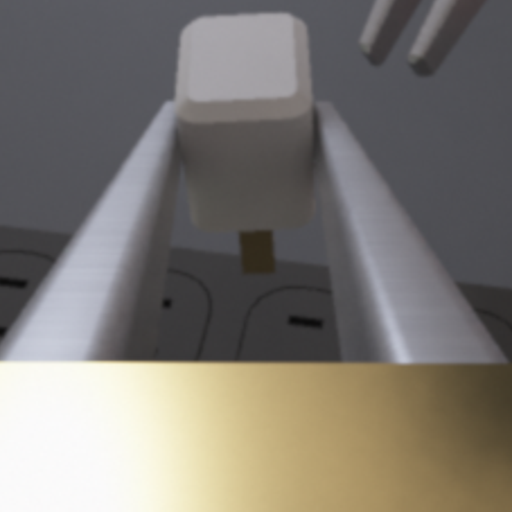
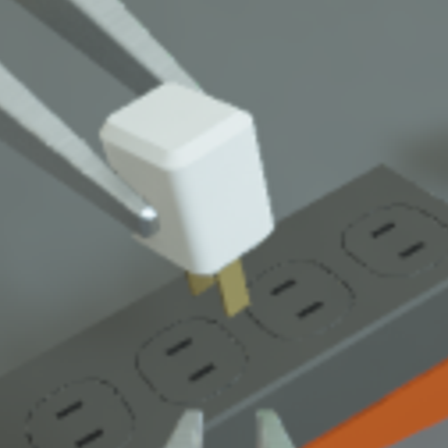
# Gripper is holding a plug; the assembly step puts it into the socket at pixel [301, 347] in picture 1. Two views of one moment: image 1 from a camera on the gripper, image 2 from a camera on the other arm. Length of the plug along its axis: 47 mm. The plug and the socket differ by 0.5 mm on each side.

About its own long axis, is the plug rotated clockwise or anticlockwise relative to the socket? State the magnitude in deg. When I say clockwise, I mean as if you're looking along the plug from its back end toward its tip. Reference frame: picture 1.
anticlockwise, 11°
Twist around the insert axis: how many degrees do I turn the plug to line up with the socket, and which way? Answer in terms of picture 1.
11°, clockwise
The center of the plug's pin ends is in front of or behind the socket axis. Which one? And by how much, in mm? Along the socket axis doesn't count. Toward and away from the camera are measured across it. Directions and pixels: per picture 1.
behind, 10 mm
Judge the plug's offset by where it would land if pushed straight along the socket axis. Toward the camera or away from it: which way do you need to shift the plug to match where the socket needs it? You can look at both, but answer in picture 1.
Toward
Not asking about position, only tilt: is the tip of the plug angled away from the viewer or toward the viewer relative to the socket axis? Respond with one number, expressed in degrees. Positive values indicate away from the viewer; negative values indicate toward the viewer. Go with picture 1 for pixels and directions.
-1
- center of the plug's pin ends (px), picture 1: (259, 247)
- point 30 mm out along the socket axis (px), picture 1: (301, 248)
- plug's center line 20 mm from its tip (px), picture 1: (252, 173)
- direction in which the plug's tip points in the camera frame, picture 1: [0.07, 0.75, 0.66]
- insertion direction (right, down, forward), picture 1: [0.03, 0.74, 0.67]
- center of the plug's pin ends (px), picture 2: (220, 299)
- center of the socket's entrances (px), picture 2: (190, 359)
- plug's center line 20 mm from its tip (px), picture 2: (201, 228)
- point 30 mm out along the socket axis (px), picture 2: (155, 266)
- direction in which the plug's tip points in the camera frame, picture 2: [0.20, 0.66, 0.72]
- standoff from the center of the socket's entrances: 19 mm
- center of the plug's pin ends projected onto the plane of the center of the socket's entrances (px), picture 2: (239, 357)
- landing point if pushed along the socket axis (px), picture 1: (261, 307)
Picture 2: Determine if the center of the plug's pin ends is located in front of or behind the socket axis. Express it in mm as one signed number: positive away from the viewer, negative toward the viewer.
-5
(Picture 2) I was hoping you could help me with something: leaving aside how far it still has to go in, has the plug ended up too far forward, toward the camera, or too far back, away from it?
forward
